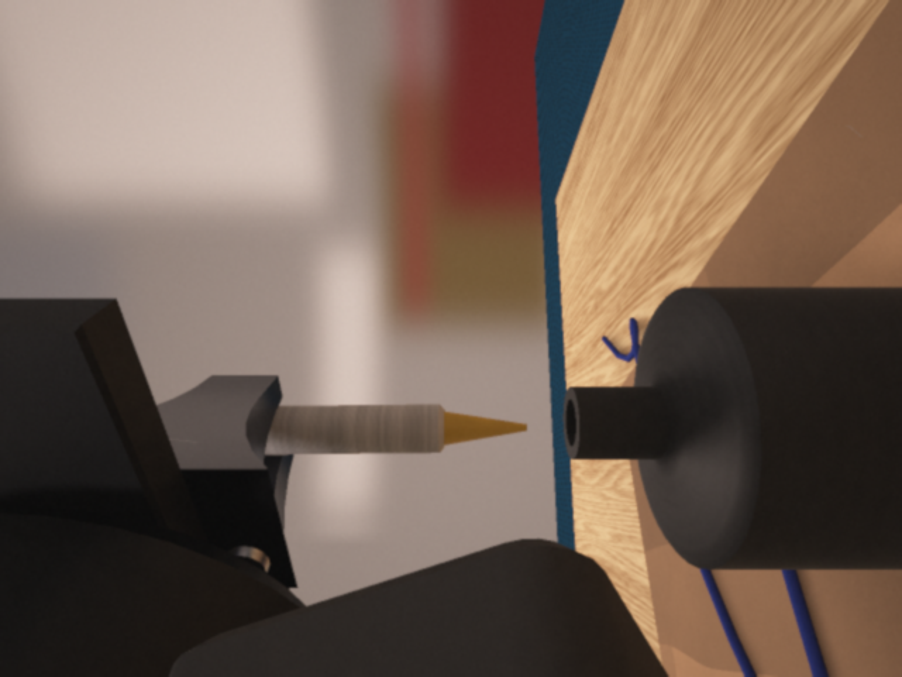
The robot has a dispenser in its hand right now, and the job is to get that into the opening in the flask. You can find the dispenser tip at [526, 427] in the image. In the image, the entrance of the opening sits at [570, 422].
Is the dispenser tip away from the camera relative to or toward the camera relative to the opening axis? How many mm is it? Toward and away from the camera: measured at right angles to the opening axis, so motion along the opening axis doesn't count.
5 mm toward

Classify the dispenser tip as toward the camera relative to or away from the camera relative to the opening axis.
Toward

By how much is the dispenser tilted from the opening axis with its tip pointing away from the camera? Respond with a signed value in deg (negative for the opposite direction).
0

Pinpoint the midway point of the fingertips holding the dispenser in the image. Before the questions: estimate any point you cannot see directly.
[256, 413]

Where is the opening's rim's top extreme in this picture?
[570, 398]

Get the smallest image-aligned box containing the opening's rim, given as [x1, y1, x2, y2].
[565, 399, 576, 446]

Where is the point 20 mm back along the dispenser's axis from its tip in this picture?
[427, 428]

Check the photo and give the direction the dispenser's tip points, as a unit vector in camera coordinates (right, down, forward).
[1.00, -0.01, -0.01]

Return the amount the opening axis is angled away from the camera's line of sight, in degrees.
78

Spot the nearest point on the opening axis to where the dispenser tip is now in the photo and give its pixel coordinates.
[523, 422]

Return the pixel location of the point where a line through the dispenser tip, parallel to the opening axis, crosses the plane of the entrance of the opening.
[576, 427]
